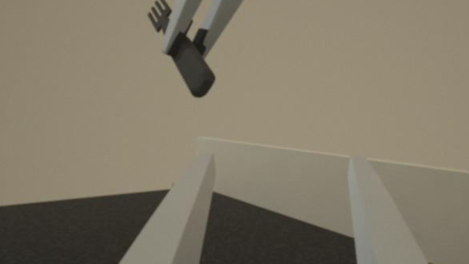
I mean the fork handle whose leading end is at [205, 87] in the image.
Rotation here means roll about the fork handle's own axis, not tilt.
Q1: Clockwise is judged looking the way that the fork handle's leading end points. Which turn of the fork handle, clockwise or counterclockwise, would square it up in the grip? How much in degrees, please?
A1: 0°
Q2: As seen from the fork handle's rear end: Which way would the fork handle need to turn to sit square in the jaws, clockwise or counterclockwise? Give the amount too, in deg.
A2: 0°
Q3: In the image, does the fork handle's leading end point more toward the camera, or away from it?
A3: toward
